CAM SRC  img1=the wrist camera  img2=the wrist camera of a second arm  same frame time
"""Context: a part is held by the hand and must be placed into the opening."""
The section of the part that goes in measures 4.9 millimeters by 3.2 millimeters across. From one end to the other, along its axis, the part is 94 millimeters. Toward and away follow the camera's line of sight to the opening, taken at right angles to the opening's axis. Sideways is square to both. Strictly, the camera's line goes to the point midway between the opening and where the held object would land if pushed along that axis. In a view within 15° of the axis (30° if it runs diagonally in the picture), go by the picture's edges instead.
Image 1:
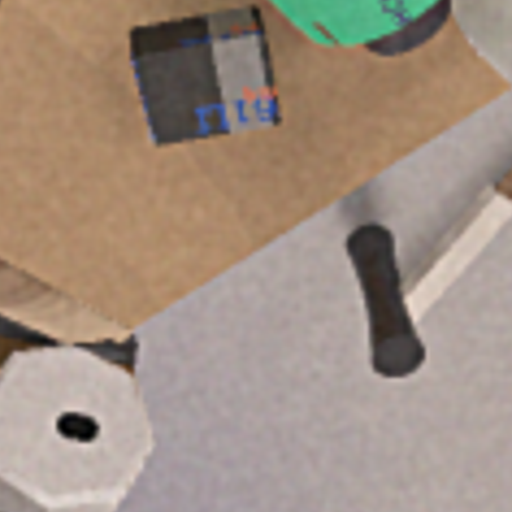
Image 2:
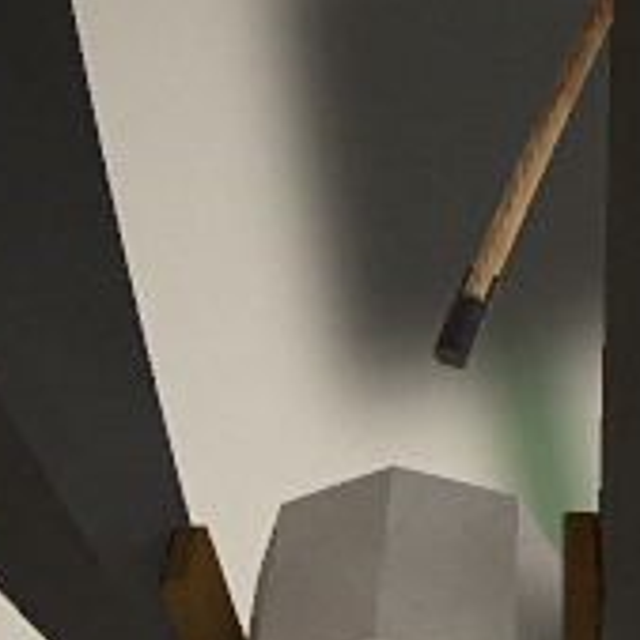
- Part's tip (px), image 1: (117, 345)
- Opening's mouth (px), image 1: (77, 427)
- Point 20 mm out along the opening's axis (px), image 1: (103, 360)
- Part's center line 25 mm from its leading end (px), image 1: (27, 301)
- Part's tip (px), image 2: (449, 358)
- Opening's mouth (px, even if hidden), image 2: (420, 573)
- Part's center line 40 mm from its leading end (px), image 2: (594, 27)
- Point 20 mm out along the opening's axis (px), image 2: (435, 398)
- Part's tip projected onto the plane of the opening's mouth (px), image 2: (432, 577)
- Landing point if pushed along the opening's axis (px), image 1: (80, 433)

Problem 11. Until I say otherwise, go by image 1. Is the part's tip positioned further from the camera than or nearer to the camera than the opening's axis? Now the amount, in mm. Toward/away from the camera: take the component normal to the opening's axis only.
Nearer, 0.7 mm

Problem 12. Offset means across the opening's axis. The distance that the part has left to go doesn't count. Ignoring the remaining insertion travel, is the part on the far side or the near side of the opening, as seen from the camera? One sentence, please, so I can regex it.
It is on the near side.

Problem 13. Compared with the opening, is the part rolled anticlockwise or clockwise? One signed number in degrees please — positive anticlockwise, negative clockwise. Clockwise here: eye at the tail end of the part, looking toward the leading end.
+12

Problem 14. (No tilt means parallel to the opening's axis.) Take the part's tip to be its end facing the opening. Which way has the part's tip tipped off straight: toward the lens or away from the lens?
Away from the lens, by 26°.

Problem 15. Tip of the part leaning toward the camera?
No

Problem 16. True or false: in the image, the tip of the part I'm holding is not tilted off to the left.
True

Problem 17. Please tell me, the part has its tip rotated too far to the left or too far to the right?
Too far to the right.

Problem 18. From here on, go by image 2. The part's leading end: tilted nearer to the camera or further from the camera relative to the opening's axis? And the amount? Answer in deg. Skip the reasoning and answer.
Further, 30 degrees

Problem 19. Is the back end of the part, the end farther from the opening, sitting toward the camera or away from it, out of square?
Toward the camera
